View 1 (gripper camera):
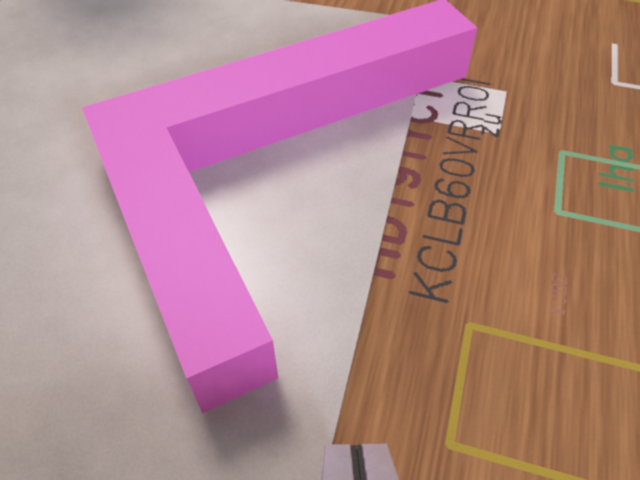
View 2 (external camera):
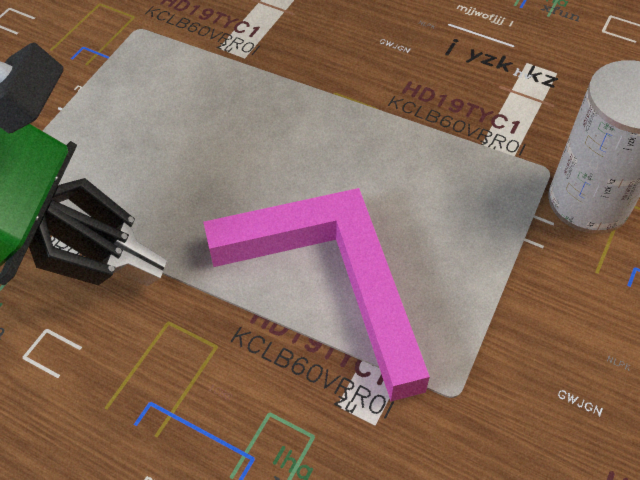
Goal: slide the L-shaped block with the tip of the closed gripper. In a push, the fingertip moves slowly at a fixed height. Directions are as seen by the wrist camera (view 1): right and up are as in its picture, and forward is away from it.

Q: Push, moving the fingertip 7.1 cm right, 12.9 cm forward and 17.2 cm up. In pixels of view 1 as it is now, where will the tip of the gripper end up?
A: [488, 12]

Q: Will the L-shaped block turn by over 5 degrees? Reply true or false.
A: false
